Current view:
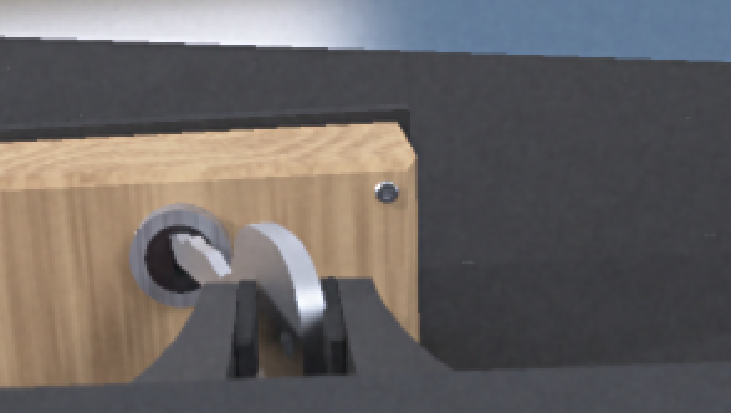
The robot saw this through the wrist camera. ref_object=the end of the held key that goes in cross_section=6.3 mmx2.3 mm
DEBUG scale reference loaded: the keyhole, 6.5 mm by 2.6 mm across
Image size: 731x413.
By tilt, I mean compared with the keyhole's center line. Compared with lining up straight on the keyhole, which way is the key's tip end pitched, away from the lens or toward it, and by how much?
Away from the lens, 7°

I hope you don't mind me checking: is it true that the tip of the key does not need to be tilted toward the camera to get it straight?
No

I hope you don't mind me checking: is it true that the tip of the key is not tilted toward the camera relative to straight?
Yes

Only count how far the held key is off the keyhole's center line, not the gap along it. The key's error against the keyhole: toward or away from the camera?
Toward

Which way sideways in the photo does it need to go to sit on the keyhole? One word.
right

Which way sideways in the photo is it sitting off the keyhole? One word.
left

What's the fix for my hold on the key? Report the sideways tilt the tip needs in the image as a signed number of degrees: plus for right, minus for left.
21°

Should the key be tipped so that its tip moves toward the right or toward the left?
Its tip should move toward the right.
